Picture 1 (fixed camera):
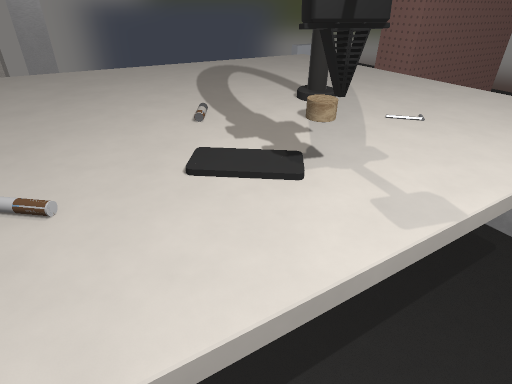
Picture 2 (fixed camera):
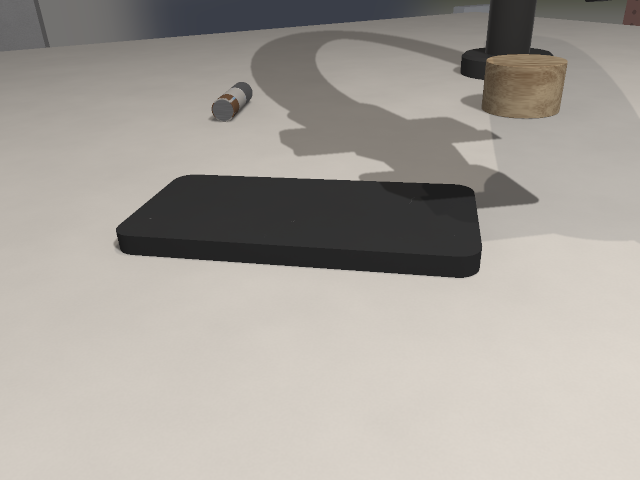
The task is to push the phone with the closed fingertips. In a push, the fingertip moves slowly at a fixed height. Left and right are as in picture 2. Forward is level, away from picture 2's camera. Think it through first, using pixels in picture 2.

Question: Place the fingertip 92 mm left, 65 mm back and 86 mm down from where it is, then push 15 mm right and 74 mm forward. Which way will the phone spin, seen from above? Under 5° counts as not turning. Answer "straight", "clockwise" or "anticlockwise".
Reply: Center of mass: (303, 217)
Path: (373, 294) to (391, 206)
Looking along the push, its line passes 39 mm right of the center of mass.
Pushing on the right turns it counterclockwise.
Answer: anticlockwise
